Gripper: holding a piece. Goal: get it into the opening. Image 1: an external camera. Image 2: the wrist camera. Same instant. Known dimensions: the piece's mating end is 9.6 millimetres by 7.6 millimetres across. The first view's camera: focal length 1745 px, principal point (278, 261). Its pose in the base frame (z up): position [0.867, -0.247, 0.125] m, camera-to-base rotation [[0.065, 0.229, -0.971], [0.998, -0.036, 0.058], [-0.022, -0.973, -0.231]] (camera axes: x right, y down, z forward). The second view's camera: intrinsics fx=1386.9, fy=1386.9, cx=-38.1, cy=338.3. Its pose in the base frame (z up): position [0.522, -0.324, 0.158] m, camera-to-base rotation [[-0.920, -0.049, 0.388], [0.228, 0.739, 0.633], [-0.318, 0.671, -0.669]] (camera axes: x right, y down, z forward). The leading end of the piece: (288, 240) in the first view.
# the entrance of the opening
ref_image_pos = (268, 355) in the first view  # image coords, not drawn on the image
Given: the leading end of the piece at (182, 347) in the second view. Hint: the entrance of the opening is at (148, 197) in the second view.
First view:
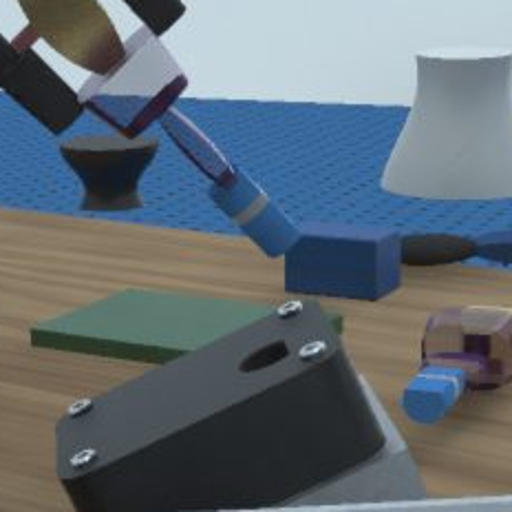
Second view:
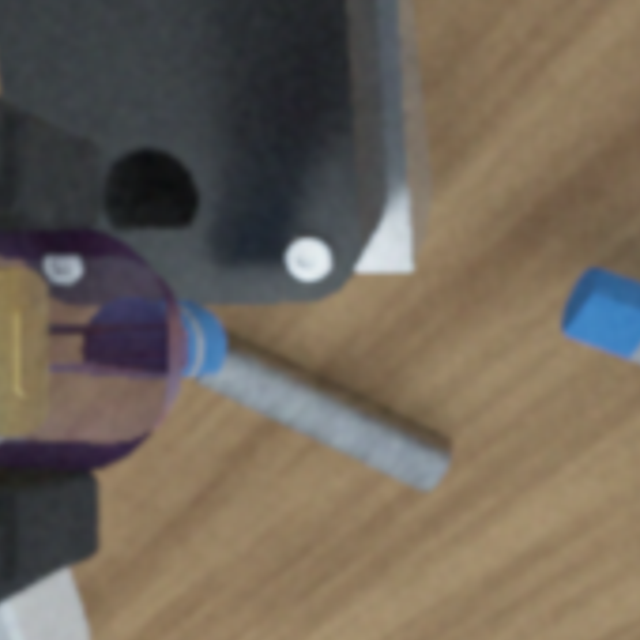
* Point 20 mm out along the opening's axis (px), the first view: (222, 258)
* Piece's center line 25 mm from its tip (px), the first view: (193, 143)
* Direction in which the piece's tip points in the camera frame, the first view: [0.68, 0.68, 0.26]
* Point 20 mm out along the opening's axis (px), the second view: (91, 246)
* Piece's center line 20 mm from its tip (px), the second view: (117, 348)
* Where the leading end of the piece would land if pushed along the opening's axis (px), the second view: (219, 299)
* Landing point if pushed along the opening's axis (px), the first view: (323, 316)
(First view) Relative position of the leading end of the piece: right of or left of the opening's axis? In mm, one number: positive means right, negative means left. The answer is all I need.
+12.2
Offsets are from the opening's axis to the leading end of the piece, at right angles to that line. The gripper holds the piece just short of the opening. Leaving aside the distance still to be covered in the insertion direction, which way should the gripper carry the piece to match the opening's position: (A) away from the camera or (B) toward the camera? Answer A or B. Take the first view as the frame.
B
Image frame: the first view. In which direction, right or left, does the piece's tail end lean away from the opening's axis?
Left
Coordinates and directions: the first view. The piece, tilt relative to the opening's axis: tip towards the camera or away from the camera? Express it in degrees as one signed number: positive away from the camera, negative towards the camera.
+0.8
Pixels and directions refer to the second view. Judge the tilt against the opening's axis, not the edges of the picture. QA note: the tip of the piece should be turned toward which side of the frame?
Left
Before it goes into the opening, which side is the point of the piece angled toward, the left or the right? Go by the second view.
It's angled toward the right.
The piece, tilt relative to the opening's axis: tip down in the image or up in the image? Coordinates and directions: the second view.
Down
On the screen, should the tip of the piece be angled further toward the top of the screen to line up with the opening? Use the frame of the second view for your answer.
Yes
